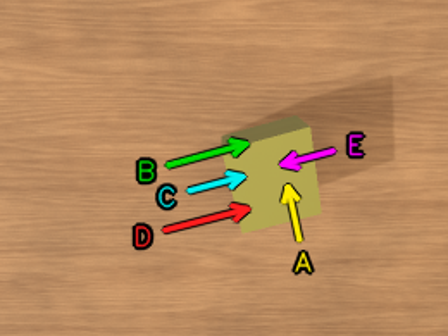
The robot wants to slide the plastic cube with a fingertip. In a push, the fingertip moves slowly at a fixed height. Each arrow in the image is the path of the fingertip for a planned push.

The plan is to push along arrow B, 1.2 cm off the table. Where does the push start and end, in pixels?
From (168, 165) to (246, 144)

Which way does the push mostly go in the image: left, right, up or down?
right

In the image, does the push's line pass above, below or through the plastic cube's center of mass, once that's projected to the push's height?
Above it

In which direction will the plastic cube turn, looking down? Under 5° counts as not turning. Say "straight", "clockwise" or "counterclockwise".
clockwise
